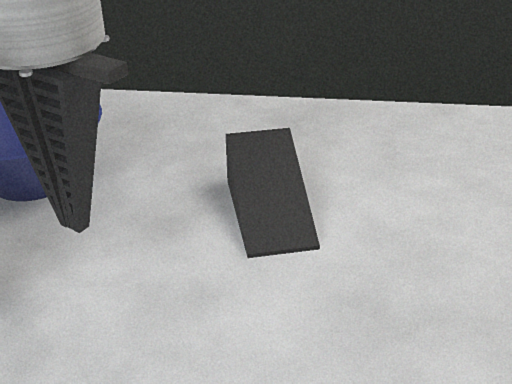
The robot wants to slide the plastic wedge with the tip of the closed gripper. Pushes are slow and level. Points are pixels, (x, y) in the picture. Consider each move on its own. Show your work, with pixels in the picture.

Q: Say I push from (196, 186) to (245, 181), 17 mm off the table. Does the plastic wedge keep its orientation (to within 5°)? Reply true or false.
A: Center of mass: (266, 186)
Looking along the push, its line passes 1 mm left of the center of mass.
That leaves almost no lever to turn it.
Answer: true

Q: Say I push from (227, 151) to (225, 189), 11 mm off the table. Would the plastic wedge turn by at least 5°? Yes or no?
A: Center of mass: (266, 186)
Looking along the push, its line passes 25 mm right of the center of mass.
Pushing on the right turns it counterclockwise.
Answer: Yes

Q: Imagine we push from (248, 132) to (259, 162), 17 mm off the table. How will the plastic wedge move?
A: Center of mass: (266, 186)
The line of the push goes through the center of mass.
That leaves almost no lever to turn it.
Answer: It slides along with almost no turn.
